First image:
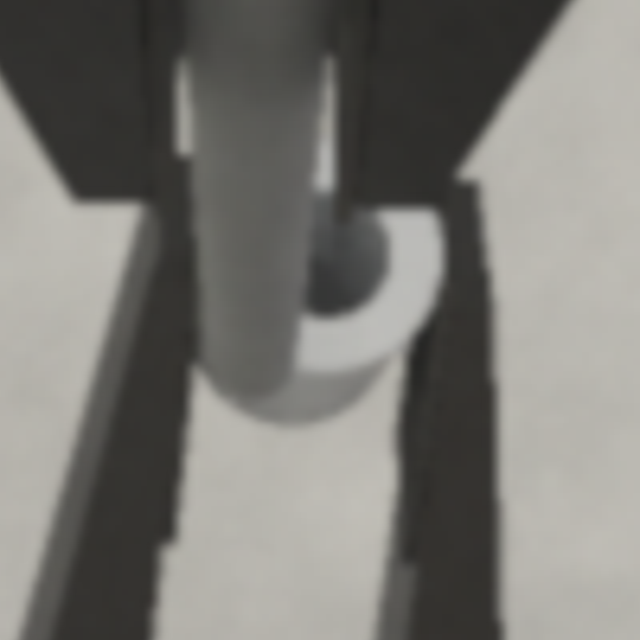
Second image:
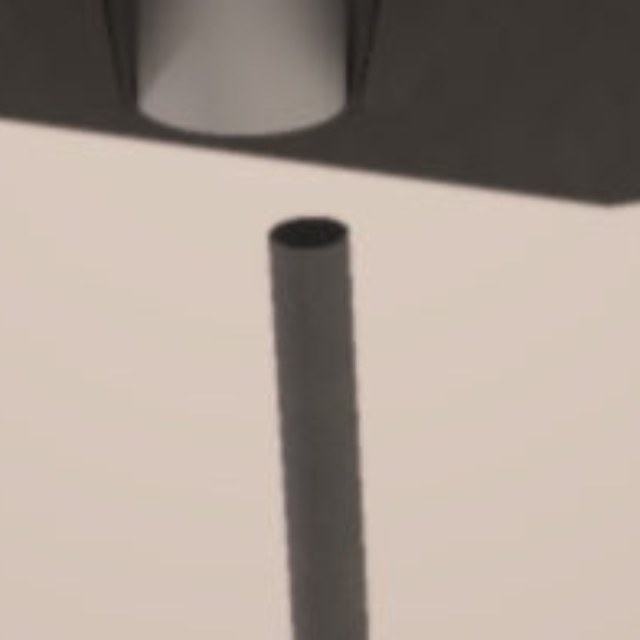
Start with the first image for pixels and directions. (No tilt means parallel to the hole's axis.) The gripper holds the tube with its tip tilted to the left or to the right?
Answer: The tip is tilted to the right.
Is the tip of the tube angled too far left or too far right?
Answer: Too far right
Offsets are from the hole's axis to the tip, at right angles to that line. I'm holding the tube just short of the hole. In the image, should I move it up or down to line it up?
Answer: up
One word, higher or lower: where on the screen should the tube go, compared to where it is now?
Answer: higher
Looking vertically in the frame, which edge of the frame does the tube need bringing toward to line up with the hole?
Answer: The top edge
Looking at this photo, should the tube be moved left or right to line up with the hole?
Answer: It should be moved right.
